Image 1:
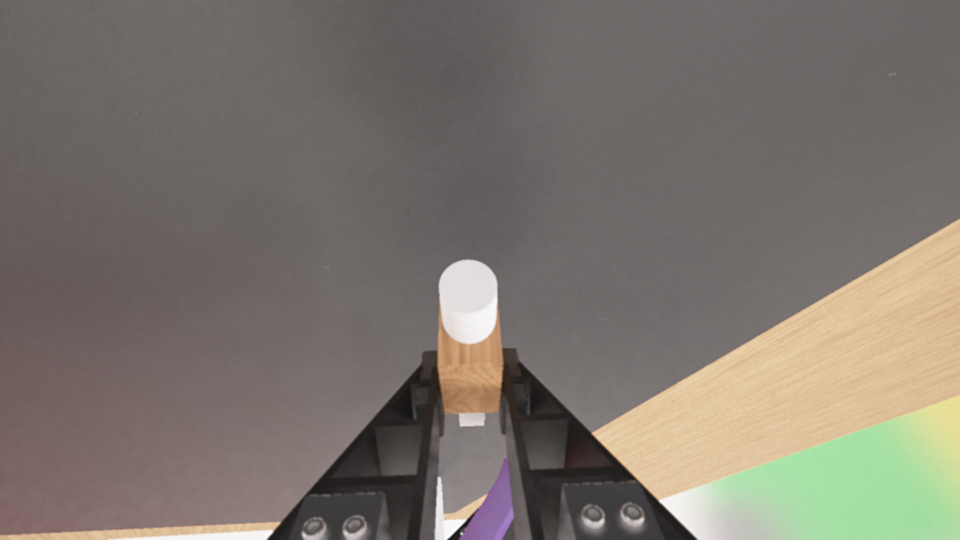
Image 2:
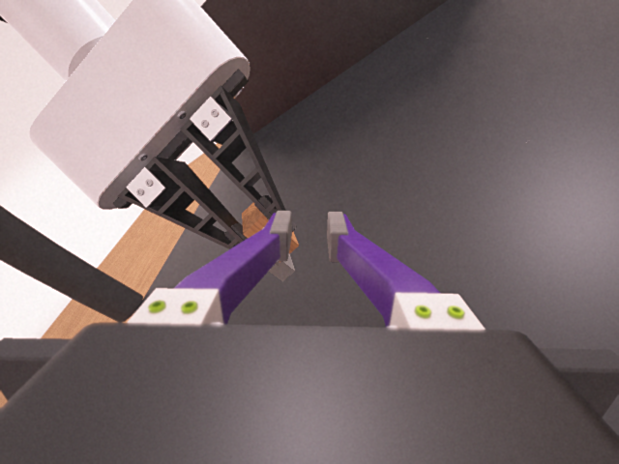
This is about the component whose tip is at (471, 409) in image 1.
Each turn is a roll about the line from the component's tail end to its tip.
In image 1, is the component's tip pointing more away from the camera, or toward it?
away
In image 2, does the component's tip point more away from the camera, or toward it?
toward
